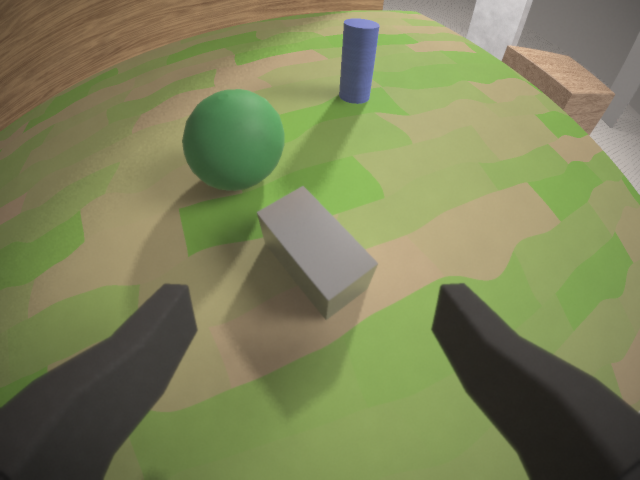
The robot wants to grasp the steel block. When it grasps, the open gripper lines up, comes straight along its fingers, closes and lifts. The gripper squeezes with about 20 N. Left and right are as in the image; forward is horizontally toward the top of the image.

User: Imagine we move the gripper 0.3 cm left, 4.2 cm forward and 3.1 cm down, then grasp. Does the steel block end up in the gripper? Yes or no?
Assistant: Yes
